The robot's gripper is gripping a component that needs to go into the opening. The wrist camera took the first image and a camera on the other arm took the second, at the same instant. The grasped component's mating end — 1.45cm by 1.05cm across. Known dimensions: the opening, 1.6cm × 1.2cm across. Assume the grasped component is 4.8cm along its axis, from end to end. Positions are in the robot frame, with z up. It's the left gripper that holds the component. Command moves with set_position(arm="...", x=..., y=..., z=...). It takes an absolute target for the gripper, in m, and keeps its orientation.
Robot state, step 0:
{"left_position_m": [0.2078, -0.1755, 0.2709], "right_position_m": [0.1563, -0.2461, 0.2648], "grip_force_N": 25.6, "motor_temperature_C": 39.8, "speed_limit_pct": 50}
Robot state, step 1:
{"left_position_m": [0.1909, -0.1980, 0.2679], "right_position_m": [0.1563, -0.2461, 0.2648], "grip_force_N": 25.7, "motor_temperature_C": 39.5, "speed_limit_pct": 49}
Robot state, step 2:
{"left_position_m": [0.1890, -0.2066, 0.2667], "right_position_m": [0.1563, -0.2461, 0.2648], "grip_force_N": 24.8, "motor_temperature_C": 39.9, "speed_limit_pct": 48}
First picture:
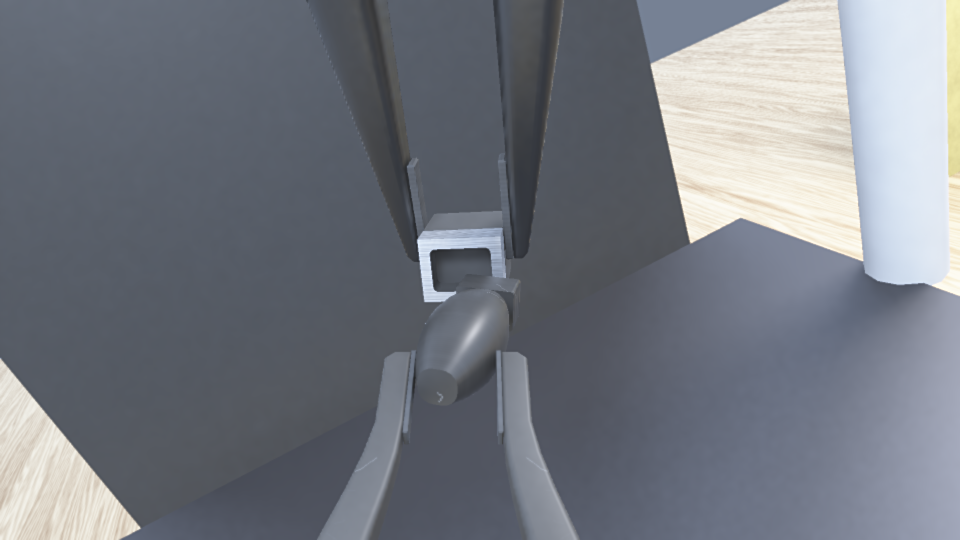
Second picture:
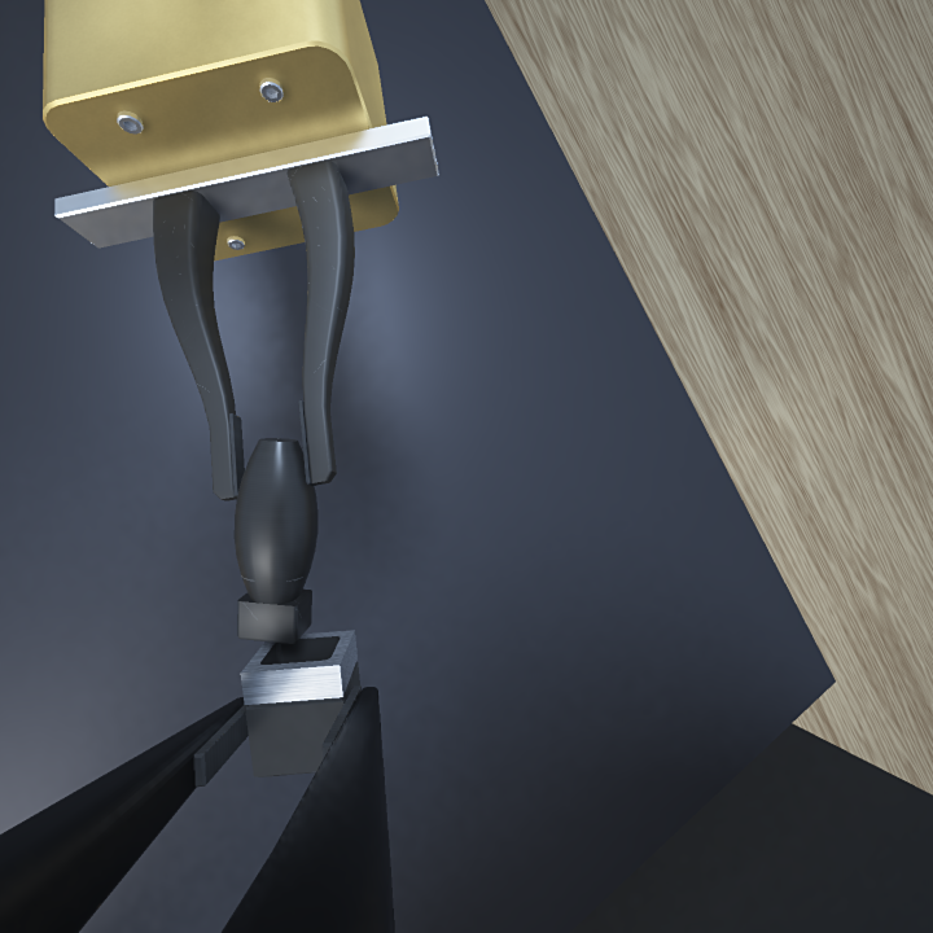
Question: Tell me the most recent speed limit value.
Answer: 48%
